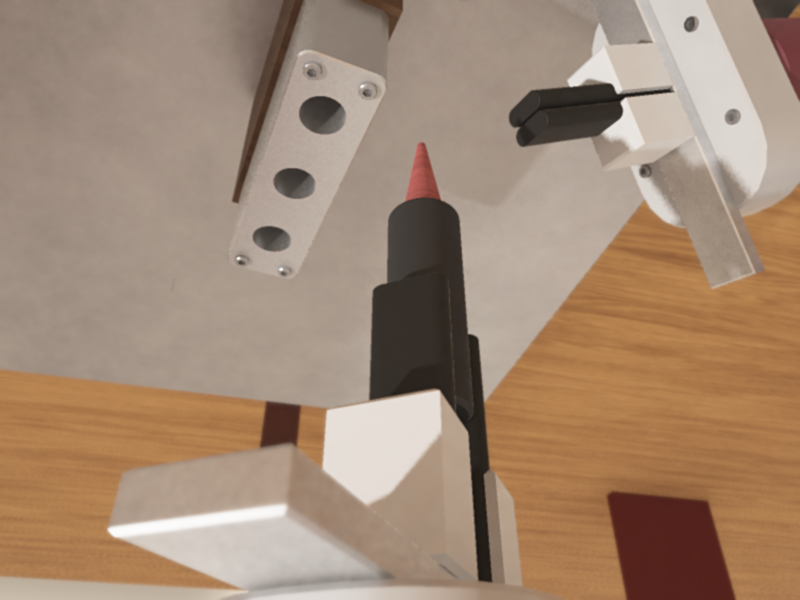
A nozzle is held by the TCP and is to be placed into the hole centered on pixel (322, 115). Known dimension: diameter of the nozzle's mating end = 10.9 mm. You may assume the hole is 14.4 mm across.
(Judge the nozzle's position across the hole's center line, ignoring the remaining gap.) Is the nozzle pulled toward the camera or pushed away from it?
pulled

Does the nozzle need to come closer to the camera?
No.

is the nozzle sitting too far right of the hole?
yes

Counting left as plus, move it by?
28 mm

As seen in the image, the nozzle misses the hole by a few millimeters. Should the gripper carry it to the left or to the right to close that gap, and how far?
To the left, 28 mm
